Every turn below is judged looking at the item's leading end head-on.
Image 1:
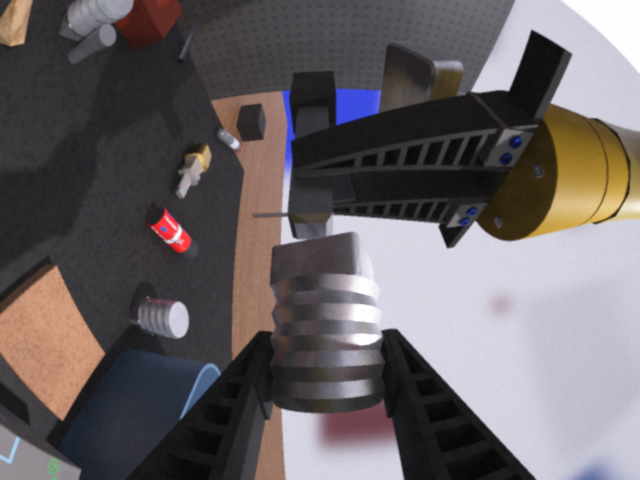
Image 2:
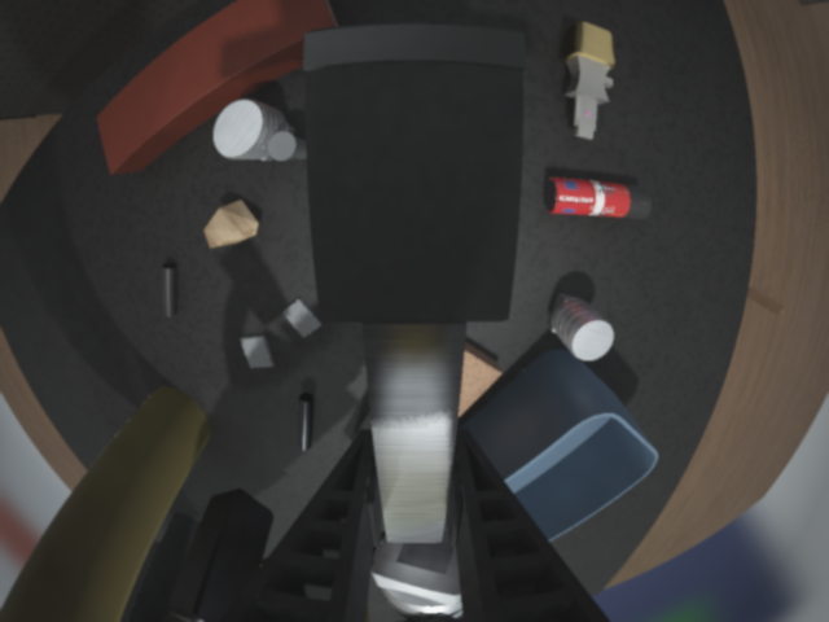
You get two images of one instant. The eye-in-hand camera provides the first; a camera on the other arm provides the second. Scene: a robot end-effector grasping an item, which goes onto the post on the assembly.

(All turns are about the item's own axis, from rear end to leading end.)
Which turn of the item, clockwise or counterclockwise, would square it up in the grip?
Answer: counterclockwise

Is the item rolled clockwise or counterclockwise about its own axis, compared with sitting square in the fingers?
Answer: clockwise
